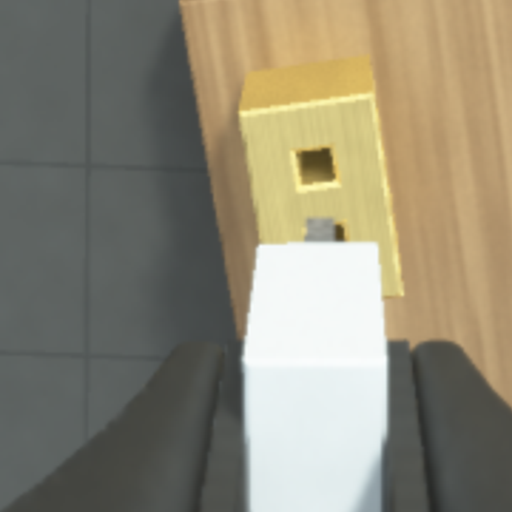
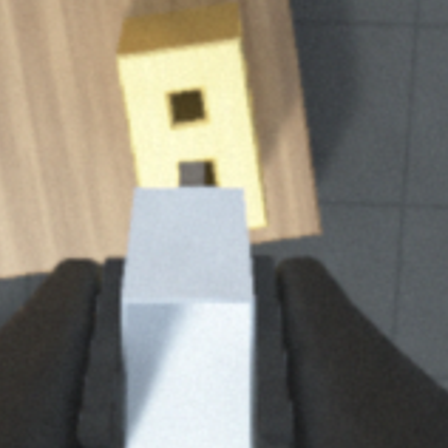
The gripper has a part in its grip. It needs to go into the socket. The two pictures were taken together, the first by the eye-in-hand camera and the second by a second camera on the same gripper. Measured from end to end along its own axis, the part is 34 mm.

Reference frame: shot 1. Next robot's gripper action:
Twist the part 8 degrees anticlockwise, as seen from its back end. Then guide it straight in.
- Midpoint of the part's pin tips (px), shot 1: (320, 273)
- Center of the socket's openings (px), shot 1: (321, 206)
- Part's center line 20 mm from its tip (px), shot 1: (318, 382)
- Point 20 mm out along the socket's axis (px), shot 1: (320, 290)
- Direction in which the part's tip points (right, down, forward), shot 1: [0.01, -0.20, 0.98]
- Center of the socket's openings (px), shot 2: (193, 143)
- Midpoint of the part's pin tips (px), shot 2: (192, 212)
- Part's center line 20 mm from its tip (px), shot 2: (190, 316)
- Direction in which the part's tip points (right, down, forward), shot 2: [0.01, -0.20, 0.98]
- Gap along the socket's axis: 17.1 mm
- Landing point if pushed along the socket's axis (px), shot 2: (193, 145)
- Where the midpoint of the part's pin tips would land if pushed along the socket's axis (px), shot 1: (321, 204)
